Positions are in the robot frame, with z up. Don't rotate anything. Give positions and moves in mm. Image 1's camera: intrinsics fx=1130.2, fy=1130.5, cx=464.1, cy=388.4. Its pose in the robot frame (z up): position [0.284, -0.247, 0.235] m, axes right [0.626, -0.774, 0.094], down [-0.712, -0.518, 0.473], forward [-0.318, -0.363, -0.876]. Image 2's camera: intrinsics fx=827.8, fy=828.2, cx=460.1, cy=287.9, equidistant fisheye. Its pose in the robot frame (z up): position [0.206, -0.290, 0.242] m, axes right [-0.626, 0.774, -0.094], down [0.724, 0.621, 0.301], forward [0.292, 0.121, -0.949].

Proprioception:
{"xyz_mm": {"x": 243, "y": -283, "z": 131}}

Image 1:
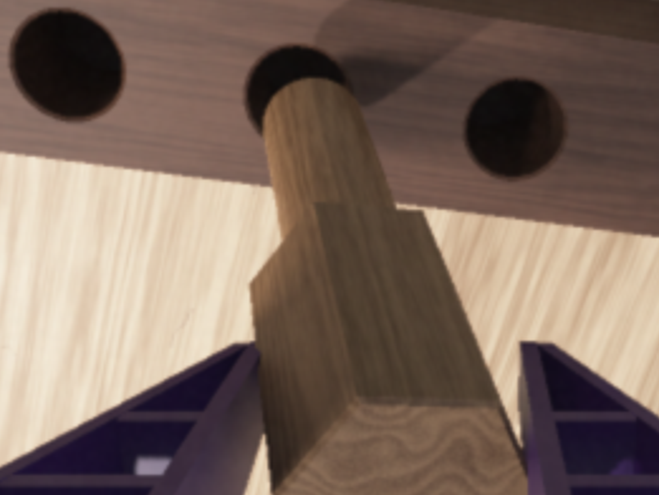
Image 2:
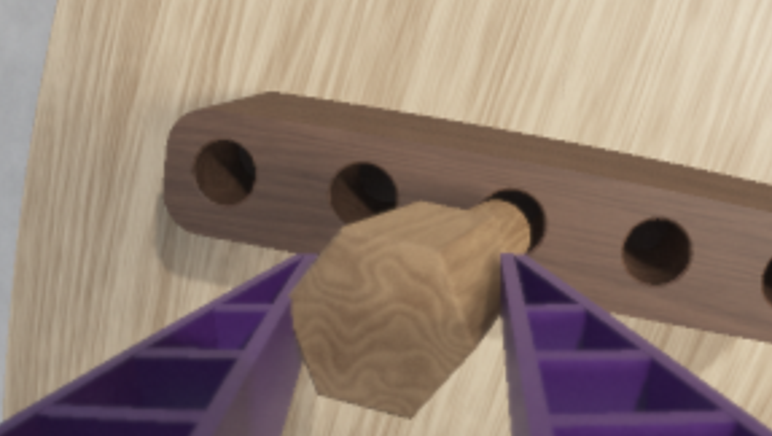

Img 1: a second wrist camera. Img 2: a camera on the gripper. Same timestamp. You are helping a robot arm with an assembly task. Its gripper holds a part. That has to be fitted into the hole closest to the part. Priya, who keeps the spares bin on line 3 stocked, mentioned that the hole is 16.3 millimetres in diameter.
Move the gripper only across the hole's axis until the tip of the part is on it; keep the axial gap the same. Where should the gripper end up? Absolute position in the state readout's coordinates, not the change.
{"x": 242, "y": -281, "z": 131}
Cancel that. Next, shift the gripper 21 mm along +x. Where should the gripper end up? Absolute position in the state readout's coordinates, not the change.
{"x": 264, "y": -283, "z": 131}
